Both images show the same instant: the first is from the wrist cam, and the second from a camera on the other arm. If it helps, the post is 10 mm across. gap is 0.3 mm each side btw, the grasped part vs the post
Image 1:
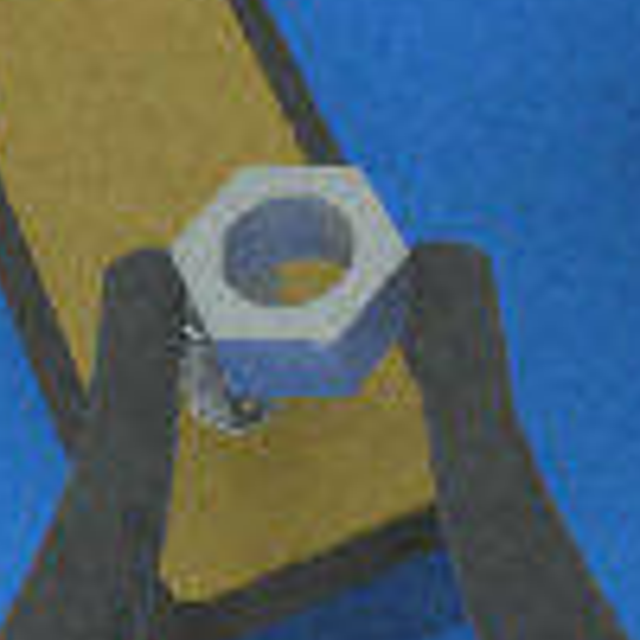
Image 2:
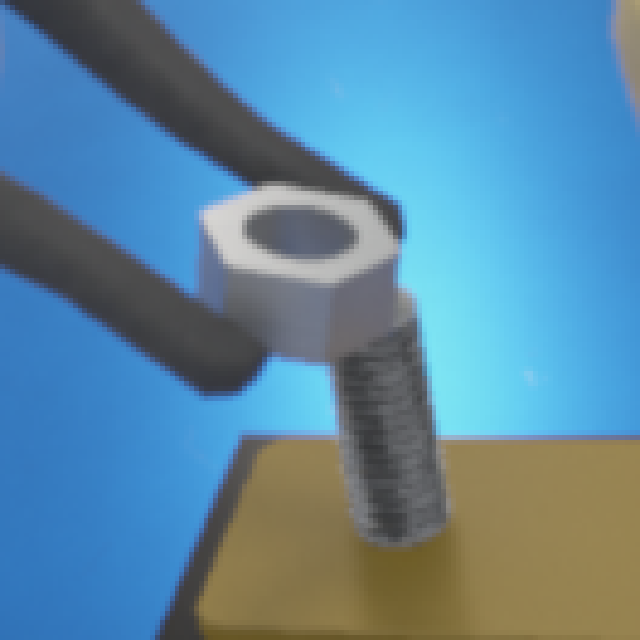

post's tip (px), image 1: [222, 285]
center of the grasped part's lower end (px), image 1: [304, 311]
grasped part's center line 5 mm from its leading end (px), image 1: [294, 276]
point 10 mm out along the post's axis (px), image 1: [215, 234]
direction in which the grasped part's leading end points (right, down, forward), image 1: [0.15, 0.57, 0.81]
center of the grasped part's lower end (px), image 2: [292, 314]
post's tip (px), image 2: [366, 306]
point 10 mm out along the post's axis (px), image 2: [350, 211]
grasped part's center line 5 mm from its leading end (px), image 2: [297, 266]
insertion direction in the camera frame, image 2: [0.16, 0.91, 0.39]
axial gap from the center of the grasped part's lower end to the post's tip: 2 mm
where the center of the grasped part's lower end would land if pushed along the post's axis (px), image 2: [296, 335]
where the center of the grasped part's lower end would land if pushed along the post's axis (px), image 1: [304, 321]
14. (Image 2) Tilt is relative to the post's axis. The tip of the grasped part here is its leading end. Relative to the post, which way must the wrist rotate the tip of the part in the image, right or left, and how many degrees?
Right, 14 degrees
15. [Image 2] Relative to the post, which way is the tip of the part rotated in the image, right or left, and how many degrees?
Left, 14 degrees
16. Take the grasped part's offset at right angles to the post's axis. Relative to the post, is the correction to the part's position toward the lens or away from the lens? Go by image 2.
Away from the lens
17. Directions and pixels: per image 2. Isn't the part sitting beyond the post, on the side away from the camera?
No
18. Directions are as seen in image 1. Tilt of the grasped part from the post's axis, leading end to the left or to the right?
right
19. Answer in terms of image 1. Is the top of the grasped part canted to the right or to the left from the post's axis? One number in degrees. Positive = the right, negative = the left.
-8
